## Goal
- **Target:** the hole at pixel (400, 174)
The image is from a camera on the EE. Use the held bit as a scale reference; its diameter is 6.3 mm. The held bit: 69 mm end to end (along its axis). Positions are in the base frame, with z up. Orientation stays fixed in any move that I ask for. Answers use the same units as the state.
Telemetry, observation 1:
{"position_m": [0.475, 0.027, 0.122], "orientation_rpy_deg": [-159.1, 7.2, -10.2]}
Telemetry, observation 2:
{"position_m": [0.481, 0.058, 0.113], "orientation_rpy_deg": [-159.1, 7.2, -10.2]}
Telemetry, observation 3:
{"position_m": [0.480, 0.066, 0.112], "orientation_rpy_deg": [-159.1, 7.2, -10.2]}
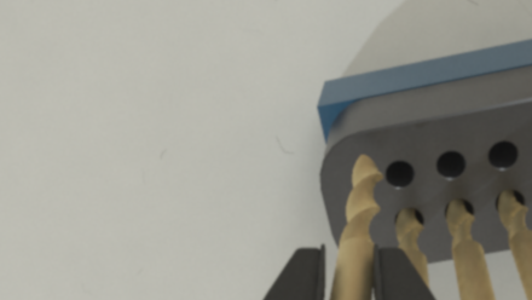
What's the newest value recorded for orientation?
[-159.1, 7.2, -10.2]
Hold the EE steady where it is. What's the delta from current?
[0.000, 0.000, 0.000]
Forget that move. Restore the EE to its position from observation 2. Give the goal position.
[0.481, 0.058, 0.113]
